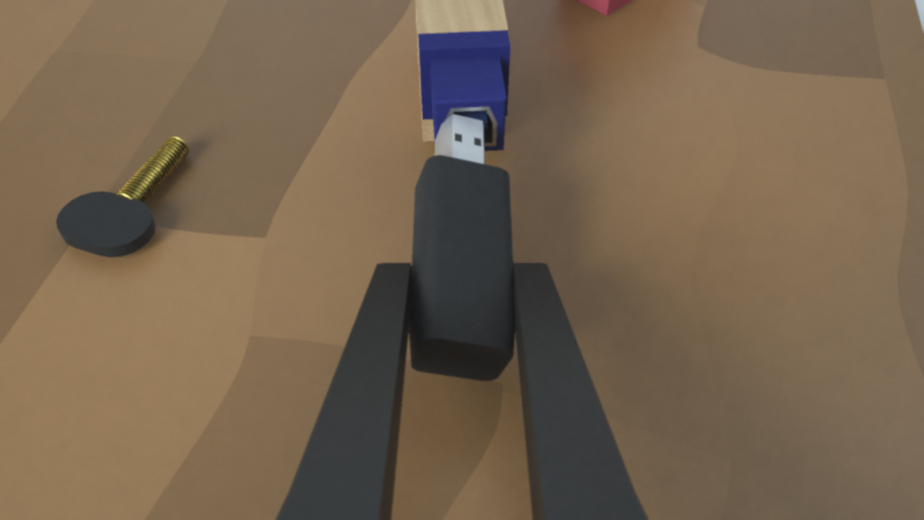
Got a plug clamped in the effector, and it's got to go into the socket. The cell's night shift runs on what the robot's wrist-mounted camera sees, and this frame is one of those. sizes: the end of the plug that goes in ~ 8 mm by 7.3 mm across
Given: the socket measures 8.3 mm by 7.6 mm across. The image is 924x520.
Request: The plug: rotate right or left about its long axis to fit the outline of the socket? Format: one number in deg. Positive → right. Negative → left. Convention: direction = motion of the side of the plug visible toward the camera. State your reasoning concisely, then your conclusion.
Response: Across its tip, its midline runs from (440, 125) to (482, 135)
Matched to the socket, that would run from (439, 130) to (483, 130)
So it's rolled about 17° right
Answer: -17

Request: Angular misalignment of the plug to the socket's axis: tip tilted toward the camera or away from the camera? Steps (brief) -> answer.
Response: Tip at (461, 130)
30 mm back along its center line: (461, 265)
If it were straight, that would be at (474, 252)
The difference has a component of 12.6 px away from the camera
At about 4.22 px/mm, that's 12.6 / 4.22 = 3.0 mm
Its back end leans asin(3.0 / 30) = 6° that way, so its tip points toward the camera
Answer: Toward

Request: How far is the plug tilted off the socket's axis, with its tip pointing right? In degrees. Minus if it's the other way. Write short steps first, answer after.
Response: Tip at (461, 130)
30 mm back along its center line: (461, 265)
If it were straight, that would be at (474, 252)
The difference has a component of 14.4 px left
At about 6.3 px/mm, that's 14.4 / 6.3 = 2.3 mm
Its back end leans asin(2.3 / 30) = 4° that way, so its tip points right
Answer: +4
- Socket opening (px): (469, 127)
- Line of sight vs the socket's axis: 39°

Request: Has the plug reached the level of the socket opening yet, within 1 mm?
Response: Yes
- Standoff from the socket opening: 0.6 mm
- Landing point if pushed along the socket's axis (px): (461, 128)
